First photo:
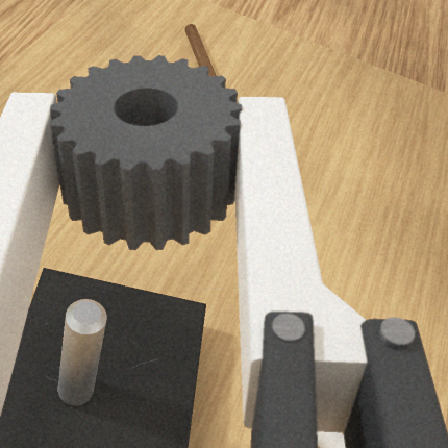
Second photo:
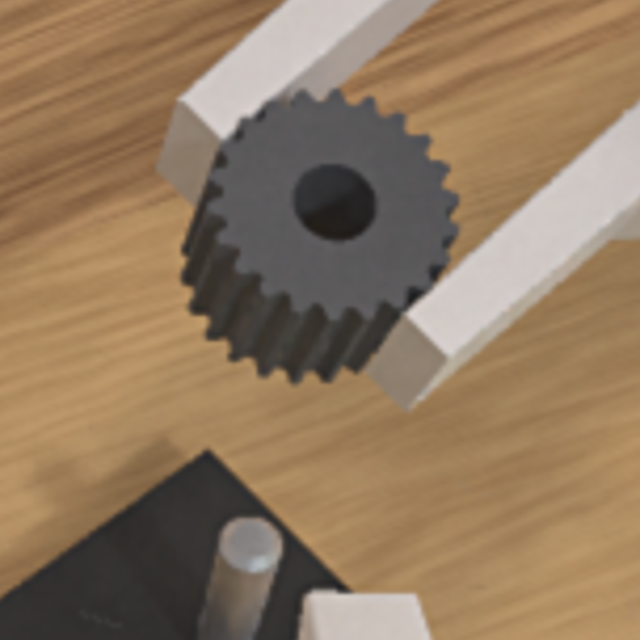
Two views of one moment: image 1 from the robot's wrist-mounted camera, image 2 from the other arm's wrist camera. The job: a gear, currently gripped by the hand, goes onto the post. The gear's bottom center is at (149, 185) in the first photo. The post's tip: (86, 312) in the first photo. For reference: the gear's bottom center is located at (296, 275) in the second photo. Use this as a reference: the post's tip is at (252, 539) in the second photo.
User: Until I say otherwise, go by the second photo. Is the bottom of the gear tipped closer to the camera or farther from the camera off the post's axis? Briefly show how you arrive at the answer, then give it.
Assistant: If it were straight, the gear would be seen about 39° from end-on
It's seen about 32° from end-on
Its top leans 39 - 32 = 7° closer to the camera, so its bottom points farther from the camera
Answer: farther
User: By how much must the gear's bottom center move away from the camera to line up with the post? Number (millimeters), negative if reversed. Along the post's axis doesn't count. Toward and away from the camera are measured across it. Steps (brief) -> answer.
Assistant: The second photo: bottom at (296, 275), post at (252, 539)
The first photo: bottom at (149, 185), post at (86, 312)
Let g be the gap along the axis, d the offset away from the second photo's camera, and s the offset to the right in the second photo
s ≈ -4.9 mm
In the second photo it looks 43.6 mm out along the axis: 0.51 g + 0.86 d + 0.01 s = 43.6
In the first photo it looks 29.7 mm out along the axis: 0.55 g - 0.74 d - 0.4 s = 29.7
Solving: g = 66.0 mm, d = 11.6 mm
Answer: -11.6
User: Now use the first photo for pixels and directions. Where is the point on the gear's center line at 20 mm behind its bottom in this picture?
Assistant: (146, 114)
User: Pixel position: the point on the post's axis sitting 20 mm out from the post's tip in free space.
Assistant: (92, 273)
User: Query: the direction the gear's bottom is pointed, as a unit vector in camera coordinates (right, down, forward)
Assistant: [0.01, 0.75, 0.66]
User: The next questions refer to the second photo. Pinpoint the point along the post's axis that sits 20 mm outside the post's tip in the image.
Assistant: (267, 487)
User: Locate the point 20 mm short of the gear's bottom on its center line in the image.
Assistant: (331, 209)
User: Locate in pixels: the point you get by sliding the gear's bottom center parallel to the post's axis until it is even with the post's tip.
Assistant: (242, 485)
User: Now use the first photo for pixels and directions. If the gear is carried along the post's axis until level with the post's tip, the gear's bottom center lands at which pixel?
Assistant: (116, 339)
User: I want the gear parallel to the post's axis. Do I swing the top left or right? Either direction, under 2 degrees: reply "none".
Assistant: right
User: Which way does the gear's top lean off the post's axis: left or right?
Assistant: left
